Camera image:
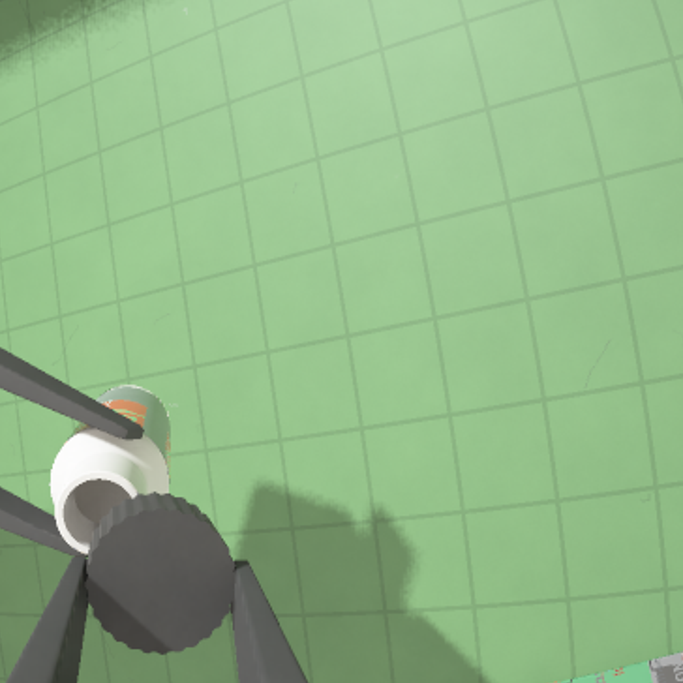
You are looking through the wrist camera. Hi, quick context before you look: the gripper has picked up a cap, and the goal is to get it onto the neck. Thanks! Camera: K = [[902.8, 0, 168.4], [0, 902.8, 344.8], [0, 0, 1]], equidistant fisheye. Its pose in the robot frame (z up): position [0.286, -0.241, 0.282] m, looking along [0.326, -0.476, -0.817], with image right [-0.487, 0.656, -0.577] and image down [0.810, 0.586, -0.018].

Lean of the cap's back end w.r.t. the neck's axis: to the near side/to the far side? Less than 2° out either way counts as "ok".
Near side

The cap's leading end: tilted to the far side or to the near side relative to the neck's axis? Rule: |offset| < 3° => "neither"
Far side

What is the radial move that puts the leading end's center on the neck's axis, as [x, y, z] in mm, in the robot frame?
[-0.7, -8.9, 5.3]

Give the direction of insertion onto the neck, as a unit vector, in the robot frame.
[0.27, -0.51, -0.82]

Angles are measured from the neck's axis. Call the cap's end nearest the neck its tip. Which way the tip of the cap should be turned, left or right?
It should be turned to the right.

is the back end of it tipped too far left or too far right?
right

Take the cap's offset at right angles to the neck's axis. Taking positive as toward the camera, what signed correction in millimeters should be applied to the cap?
+4 mm

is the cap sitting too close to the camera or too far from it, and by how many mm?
too far from the camera, 4 mm

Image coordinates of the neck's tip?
(99, 514)

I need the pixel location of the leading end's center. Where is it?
(155, 558)

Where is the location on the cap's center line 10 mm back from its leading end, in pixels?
(158, 572)

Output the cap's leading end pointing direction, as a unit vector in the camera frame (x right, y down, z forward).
[-0.06, 0.03, 1.00]

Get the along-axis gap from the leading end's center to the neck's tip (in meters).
0.003

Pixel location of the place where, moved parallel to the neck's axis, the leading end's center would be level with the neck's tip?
(155, 551)

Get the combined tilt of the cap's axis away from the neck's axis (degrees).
6.6
